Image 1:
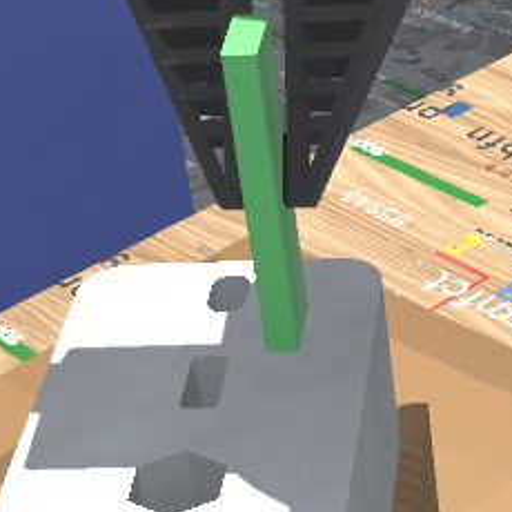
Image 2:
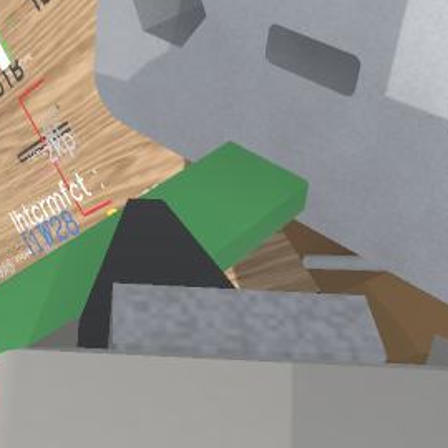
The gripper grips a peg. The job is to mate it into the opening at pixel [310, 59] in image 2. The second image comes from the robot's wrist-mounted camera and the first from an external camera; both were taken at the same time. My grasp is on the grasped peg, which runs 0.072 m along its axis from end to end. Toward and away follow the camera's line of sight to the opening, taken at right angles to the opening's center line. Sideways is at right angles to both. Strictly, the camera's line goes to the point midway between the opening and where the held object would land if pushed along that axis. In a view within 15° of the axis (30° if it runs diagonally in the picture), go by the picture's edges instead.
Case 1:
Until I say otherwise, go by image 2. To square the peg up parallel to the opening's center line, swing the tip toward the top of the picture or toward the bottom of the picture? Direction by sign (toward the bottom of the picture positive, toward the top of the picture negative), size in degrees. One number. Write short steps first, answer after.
Tip at [264, 175]
50 mm back along its center line: [80, 303]
If it were straight, that would be at [80, 303]
The difference has a component of 0.0 px toward the top of the picture
At about 6.62 px/mm, that's 0.0 / 6.62 = 0.0 mm
Its rear end leans asin(0.0 / 50) = 0° that way
Answer: 0
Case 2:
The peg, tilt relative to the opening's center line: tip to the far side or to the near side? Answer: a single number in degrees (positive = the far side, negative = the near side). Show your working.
Tip at [264, 175]
50 mm back along its center line: [80, 303]
If it were straight, that would be at [80, 303]
The difference has a component of 0.0 px to the near side
At about 3.43 px/mm, that's 0.0 / 3.43 = 0.0 mm
Its rear end leans asin(0.0 / 50) = 0° that way
Answer: 0
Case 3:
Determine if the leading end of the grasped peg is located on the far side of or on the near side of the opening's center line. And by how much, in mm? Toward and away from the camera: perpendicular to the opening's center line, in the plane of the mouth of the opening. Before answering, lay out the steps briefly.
Image 2: tip at [264, 175], opening at [310, 59]
Image 1: tip at [287, 328], opening at [204, 382]
Let g be the gap along the axis, d the offset away from image 2's camera, and s the offset downward in image 2
s ≈ 13.8 mm
In image 2 it looks 19.0 mm out along the axis: 0.6 g + 0.8 d - 0.05 s = 19.0
In image 1 it looks 8.6 mm out along the axis: 0.82 g - 0.45 d + 0.34 s = 8.6
Solving: g = 12.9 mm, d = 14.9 mm
Answer: 14.9 mm to the far side
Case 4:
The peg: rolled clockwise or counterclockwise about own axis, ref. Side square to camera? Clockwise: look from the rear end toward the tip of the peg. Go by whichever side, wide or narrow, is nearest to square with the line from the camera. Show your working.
Across its tip, its midline runs from [225, 154] to [306, 198]
Square to the camera, that would run from [235, 135] to [294, 216]
So it's rolled about 35° counterclockwise
Answer: counterclockwise
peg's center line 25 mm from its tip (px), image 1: [273, 232]
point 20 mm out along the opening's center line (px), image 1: [191, 308]
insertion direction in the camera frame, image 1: [0.07, 0.82, 0.57]
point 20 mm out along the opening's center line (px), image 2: [250, 94]
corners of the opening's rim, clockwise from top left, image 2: [270, 21], [362, 58], [353, 99], [263, 60]
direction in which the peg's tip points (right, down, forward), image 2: [0.70, -0.30, 0.65]
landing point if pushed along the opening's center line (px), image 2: [300, 150]
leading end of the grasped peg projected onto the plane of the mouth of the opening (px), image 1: [294, 375]
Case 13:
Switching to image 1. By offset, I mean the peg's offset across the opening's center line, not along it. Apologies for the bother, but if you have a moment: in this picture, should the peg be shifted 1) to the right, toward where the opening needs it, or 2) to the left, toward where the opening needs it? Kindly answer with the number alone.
2
